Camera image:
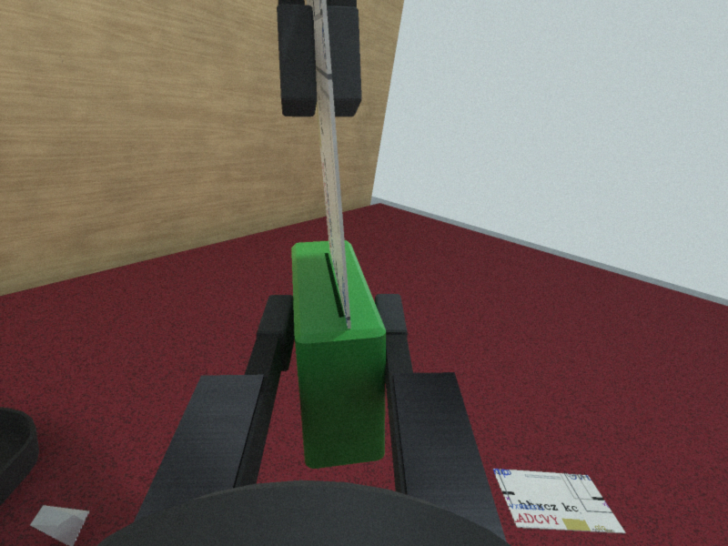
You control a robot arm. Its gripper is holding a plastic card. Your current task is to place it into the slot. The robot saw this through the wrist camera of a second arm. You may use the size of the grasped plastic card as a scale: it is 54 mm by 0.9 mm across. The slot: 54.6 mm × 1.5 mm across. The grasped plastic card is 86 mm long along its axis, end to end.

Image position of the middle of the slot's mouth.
x=332, y=280

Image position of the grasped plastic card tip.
x=338, y=282

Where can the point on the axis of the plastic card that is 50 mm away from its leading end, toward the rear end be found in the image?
x=325, y=124

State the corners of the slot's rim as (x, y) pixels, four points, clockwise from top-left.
x=324, y=253, x=328, y=253, x=344, y=315, x=338, y=316

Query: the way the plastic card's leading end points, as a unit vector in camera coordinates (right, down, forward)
[0.05, 0.88, 0.46]

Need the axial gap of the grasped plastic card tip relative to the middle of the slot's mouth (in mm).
2.2 mm

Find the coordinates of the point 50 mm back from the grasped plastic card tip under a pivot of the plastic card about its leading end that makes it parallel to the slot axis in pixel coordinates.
x=332, y=122

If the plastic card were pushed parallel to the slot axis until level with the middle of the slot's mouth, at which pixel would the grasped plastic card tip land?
x=338, y=289

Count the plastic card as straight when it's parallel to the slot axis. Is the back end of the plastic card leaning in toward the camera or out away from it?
toward

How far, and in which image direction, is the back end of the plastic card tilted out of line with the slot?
3° to the left

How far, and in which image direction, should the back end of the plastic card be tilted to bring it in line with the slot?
3° to the right

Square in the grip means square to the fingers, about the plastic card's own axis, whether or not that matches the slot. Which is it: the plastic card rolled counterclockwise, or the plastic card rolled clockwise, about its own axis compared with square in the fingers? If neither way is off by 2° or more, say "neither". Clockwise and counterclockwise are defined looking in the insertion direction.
neither

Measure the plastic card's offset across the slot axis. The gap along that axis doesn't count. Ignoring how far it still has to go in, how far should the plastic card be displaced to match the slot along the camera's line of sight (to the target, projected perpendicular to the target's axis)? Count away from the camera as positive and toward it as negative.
+7.6 mm
